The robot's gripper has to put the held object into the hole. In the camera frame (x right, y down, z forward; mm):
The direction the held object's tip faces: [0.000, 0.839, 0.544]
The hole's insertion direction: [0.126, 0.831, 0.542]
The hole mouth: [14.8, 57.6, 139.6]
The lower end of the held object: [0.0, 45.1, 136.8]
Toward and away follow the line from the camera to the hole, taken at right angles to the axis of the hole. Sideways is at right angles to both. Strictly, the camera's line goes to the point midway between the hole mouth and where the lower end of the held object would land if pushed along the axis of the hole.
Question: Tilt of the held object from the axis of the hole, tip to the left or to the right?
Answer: left

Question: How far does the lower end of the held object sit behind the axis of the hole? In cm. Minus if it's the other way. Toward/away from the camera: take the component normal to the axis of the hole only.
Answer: 0.6

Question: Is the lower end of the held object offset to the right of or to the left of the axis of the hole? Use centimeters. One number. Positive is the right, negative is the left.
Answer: -1.3
